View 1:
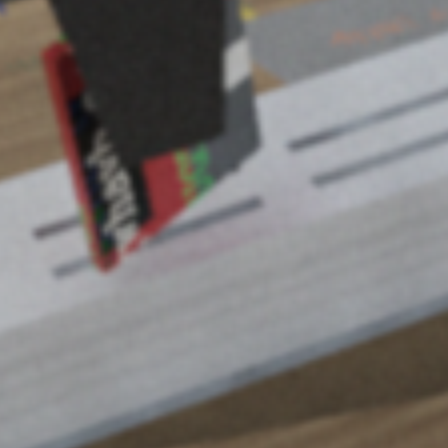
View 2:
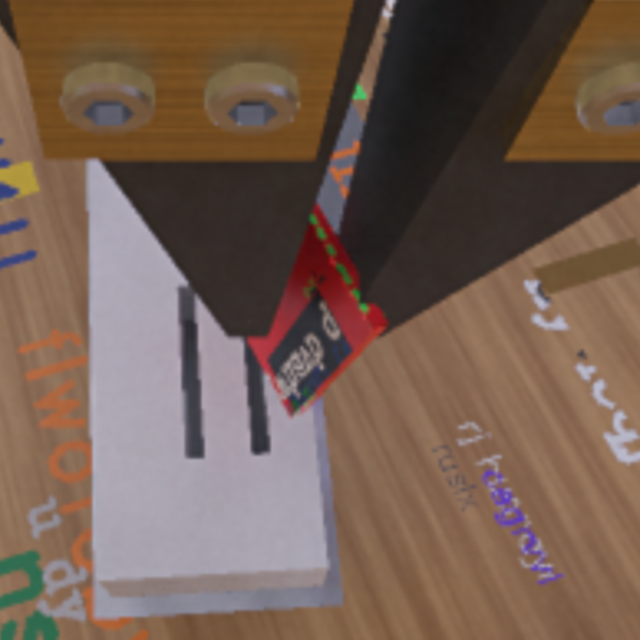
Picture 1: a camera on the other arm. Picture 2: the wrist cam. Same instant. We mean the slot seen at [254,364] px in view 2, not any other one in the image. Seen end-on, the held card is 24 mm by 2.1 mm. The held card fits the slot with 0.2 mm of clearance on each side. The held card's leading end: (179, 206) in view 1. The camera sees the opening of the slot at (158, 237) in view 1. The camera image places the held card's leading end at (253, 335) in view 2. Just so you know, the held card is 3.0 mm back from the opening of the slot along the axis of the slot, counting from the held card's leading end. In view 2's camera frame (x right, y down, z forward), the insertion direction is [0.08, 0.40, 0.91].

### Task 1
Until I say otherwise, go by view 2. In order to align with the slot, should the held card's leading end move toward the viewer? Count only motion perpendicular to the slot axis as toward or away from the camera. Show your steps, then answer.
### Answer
View 2: leading end at (253, 335), slot at (254, 364)
View 1: leading end at (179, 206), slot at (158, 237)
Let g be the gap along the axis, d the offset away from view 2's camera, and s the offset to the right in view 2
s ≈ 0.0 mm
In view 2 it looks 3.8 mm out along the axis: 0.33 g + 0.94 d = 3.8
In view 1 it looks 2.7 mm out along the axis: 0.83 g + 0.06 d - 0.55 s = 2.7
Solving: g = 3.0 mm, d = 3.0 mm
So: Yes
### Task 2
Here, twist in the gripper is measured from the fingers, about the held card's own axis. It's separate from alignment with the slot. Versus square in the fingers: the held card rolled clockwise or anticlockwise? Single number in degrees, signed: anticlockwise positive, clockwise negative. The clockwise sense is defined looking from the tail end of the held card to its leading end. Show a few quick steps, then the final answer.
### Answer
Across its leading end, its midline runs from (211, 258) to (296, 416)
Square in the fingers, that would run from (250, 252) to (255, 424)
So it's rolled about 27° anticlockwise
So: +27
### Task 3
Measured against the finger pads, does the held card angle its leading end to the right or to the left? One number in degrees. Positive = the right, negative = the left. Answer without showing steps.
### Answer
-9
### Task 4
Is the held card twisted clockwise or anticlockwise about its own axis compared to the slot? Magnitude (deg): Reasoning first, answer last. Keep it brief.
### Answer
Across its leading end, its midline runs from (211, 258) to (296, 416)
Matched to the slot, that would run from (246, 252) to (260, 424)
So it's rolled about 24° anticlockwise
So: 24 degrees anticlockwise
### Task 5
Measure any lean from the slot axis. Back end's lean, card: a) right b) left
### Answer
a
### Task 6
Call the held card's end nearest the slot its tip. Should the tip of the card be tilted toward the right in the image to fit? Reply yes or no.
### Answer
yes
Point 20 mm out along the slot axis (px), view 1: (121, 82)
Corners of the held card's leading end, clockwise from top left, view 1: (92, 267), (250, 140), (263, 148), (105, 276)
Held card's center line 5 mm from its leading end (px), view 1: (173, 175)
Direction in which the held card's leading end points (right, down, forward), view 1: [0.07, 0.73, 0.68]
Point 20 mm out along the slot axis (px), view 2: (252, 307)
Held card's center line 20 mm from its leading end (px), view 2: (293, 274)
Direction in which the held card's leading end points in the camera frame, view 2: [-0.16, 0.39, 0.91]
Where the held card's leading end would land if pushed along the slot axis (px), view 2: (253, 343)
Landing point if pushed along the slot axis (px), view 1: (185, 228)
